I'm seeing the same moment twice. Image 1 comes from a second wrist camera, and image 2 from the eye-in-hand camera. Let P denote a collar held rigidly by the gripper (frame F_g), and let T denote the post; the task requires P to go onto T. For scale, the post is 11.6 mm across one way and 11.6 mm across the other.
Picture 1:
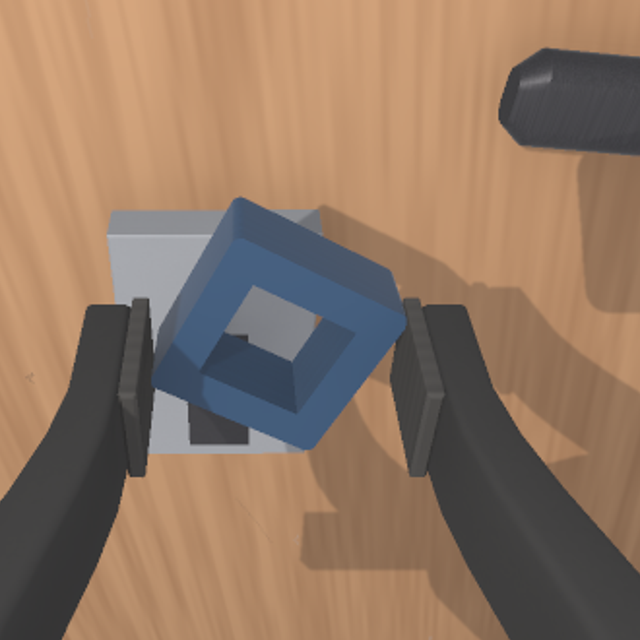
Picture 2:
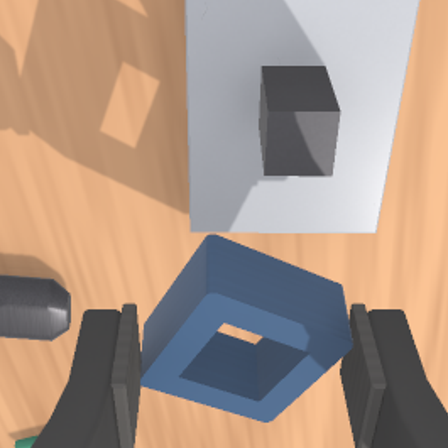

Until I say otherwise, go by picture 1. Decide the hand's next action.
Tilt the collar's tail end 8° further from the camera, pivoting on its leading end. Twist it 28° anticlockwise, as seen from its tail end. Move the collar 9.8 mm to the left and 32.1 mm further from the camera. Then push it straight on.
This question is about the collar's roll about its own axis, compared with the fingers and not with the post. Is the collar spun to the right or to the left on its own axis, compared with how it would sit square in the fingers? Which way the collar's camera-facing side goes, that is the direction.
Right
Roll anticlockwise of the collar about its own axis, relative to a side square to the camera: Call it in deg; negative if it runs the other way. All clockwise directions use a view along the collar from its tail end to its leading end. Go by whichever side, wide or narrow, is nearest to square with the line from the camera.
-33
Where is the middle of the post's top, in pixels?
x=219, y=424
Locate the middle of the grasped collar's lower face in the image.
x=272, y=303
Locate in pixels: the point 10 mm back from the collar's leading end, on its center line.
x=275, y=337
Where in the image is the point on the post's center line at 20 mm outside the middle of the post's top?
x=217, y=512
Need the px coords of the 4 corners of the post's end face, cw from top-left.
x=187, y=403, x=249, y=403, x=249, y=444, x=189, y=445
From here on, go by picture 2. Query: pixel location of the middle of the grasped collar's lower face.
x=240, y=306
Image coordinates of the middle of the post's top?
x=301, y=144
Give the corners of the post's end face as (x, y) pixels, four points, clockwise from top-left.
x=267, y=111, x=340, y=111, x=332, y=176, x=264, y=176
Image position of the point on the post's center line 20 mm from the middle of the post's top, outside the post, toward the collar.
x=314, y=209
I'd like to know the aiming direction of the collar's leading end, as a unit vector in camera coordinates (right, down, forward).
[0.00, -0.75, 0.67]
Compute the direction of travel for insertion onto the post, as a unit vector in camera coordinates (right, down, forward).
[0.01, -0.64, 0.77]
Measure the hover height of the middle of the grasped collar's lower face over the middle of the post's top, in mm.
2.8 mm
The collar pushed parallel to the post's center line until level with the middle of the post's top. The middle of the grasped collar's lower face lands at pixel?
x=239, y=297
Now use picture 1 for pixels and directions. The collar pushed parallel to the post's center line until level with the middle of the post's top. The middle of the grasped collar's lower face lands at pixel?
x=272, y=292
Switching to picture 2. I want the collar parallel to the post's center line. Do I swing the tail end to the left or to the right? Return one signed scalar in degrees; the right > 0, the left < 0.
1
